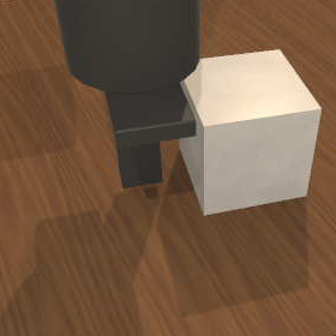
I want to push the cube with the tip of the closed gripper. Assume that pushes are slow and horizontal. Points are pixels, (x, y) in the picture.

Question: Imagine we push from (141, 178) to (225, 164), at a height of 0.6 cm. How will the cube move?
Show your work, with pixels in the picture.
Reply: In the picture, it goes mostly right.
The center of mass is at (242, 130). Projected to the push's height, it's at (240, 161).
The push's line passes through the center of mass.
Pushing right, through the center of mass, slides it with almost no turn.
Answer: It slides along with almost no turn.
